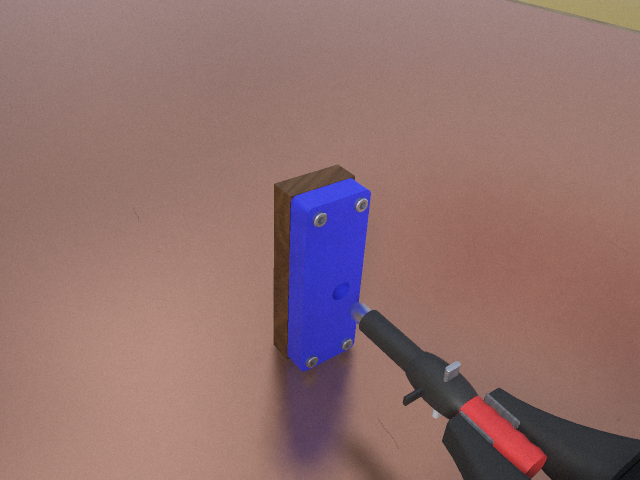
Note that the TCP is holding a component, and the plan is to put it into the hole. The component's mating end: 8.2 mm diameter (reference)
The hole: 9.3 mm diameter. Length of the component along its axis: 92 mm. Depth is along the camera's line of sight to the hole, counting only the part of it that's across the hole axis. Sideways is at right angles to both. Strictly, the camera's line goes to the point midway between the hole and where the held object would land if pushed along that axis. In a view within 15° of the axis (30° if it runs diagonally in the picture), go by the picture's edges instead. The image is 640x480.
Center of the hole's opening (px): (341, 291)
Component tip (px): (354, 307)
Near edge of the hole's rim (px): (336, 287)
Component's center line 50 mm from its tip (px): (440, 385)
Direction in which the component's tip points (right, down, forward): [-0.59, -0.49, 0.64]
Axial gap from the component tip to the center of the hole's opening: 13.3 mm
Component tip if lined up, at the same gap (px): (360, 308)
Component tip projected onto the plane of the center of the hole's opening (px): (335, 290)
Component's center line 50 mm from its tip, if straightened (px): (440, 385)

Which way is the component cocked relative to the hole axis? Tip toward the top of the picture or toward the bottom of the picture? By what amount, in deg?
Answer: 0.0°

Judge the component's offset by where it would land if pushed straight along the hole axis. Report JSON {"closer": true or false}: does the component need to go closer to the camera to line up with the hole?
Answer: {"closer": false}

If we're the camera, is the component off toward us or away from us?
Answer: toward us
